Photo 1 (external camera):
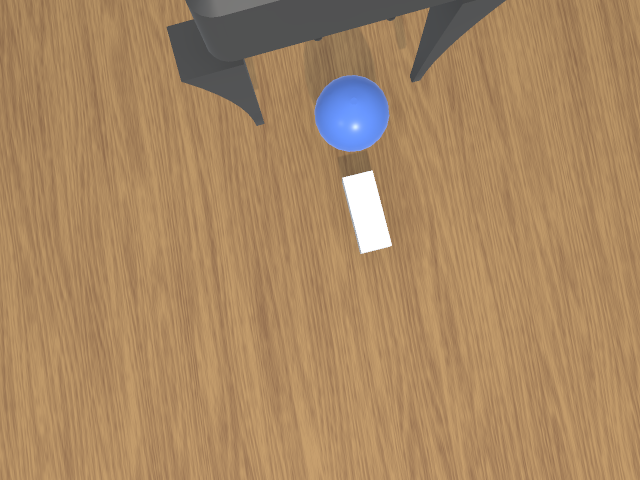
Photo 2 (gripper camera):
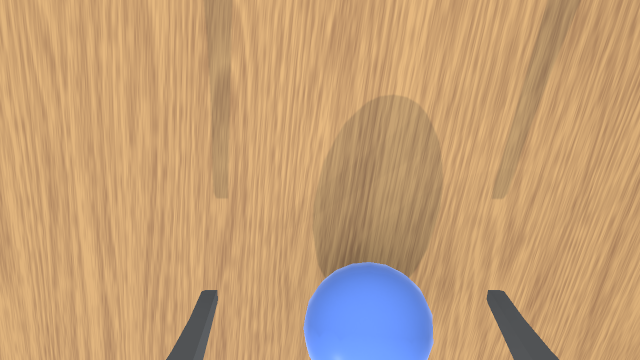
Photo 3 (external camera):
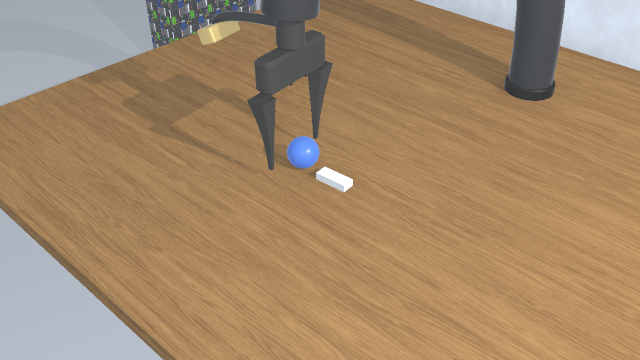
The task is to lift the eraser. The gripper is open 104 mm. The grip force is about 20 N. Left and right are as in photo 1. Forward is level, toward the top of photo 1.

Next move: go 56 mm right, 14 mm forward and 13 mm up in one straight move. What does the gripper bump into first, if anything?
The ball
